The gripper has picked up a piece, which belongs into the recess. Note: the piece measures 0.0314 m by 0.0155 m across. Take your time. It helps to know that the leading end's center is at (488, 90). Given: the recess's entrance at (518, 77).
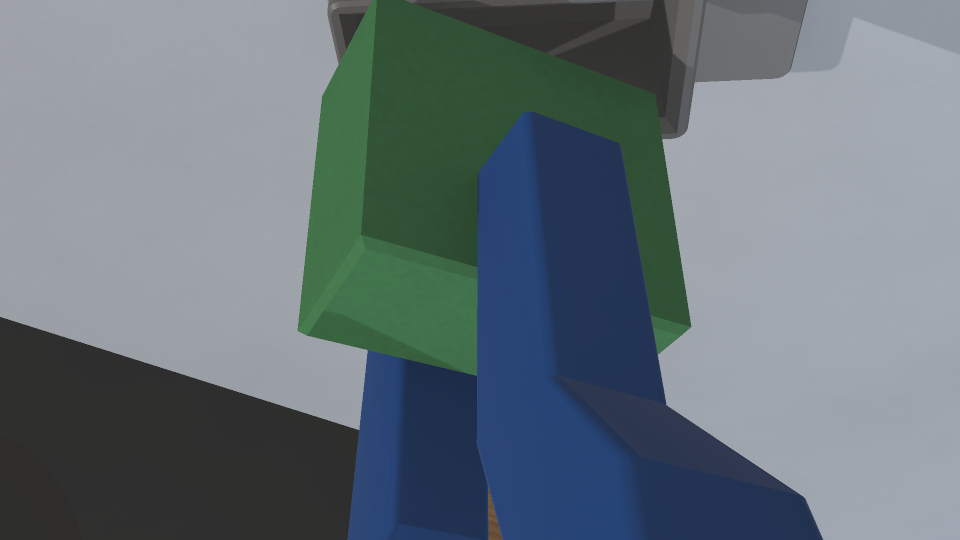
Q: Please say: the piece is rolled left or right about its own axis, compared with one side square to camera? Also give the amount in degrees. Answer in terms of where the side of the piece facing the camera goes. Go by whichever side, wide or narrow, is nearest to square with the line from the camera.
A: right, 28 deg
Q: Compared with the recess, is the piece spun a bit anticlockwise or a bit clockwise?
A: clockwise
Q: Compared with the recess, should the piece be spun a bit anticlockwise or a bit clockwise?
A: anticlockwise
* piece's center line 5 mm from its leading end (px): (489, 125)
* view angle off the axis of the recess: 44 deg
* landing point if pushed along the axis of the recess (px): (488, 78)
